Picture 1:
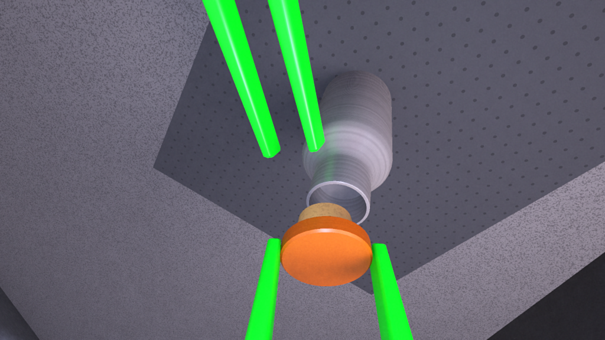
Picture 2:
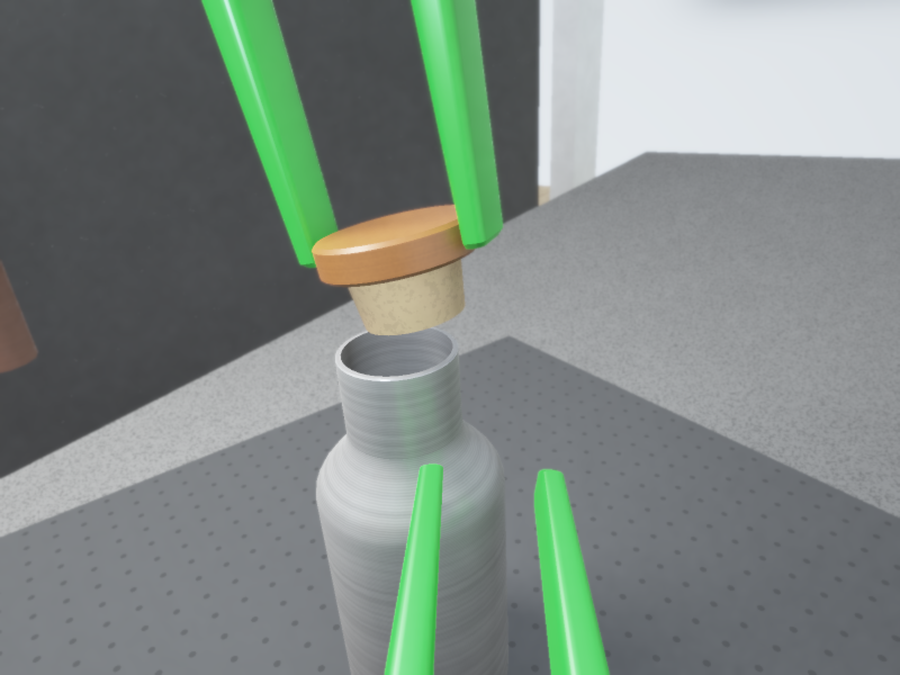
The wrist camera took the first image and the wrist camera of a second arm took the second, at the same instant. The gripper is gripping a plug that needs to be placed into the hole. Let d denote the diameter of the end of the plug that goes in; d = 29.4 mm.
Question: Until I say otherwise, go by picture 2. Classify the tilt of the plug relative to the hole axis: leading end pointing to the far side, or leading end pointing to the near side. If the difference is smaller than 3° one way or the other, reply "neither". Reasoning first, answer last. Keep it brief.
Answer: If it were straight, the plug would be seen about 67° from end-on
It's seen about 73° from end-on
Its tail end leans 73 - 67 = 6° to the far side, so its leading end points to the near side
Answer: near side
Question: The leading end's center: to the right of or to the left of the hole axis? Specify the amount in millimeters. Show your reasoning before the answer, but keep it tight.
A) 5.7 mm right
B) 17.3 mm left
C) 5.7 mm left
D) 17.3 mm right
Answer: Leading end at x=415, y=314, hole at x=396, y=348
Gap along the axis ≈ 9.2 mm
Pushed straight in, it lands at x=418, y=346
Its miss has a component of 21.5 px right
Scale that way ≈ 3.76 px/mm
Offset = 21.5 / 3.76 = 5.7 mm
Answer: A
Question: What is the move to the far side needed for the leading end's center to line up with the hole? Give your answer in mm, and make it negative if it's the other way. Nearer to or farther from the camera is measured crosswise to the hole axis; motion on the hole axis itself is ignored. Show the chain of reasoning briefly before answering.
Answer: Picture 2: leading end at x=415, y=314, hole at x=396, y=348
Picture 1: leading end at x=324, y=221, hole at x=337, y=206
Let g be the gap along the axis, d the offset away from picture 2's camera, and s the offset to the right in picture 2
s ≈ 5.7 mm
In picture 2 it looks 8.3 mm out along the axis: 0.9 g + 0.44 d - 0.01 s = 8.3
In picture 1 it looks -4.7 mm across the axis (right is positive): 0.52 d - 0.85 s = -4.7
Solving: g = 9.1 mm, d = 0.3 mm
Answer: -0.3
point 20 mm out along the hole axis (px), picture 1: x=331, y=235
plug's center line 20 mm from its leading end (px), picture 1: x=325, y=254
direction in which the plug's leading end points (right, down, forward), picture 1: [0.03, -0.62, 0.79]
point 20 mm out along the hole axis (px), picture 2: x=389, y=277
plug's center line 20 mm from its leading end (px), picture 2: x=396, y=240
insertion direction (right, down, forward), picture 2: [0.06, 0.90, 0.43]
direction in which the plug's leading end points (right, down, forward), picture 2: [0.22, 0.91, 0.35]
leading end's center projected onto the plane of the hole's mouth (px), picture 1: x=327, y=209
